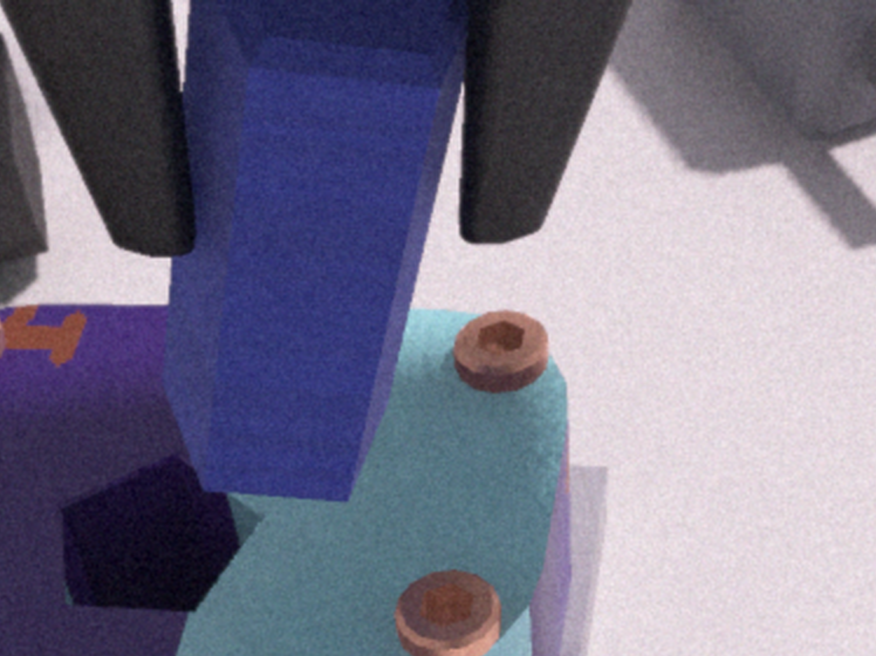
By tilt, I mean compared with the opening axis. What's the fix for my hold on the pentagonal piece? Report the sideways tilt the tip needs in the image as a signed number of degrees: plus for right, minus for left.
14°

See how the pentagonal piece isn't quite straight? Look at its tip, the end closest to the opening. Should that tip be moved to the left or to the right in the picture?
Right

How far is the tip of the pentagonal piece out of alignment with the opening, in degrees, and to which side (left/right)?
14 degrees, left

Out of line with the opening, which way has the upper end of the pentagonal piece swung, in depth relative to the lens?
Toward the lens

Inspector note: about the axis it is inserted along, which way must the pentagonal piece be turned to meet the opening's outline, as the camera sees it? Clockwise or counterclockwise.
clockwise

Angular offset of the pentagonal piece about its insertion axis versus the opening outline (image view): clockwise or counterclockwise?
counterclockwise

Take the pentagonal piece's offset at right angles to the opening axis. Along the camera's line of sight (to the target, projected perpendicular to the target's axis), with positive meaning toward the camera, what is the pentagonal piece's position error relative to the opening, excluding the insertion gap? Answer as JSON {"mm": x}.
{"mm": 3.2}

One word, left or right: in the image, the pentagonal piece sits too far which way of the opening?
right
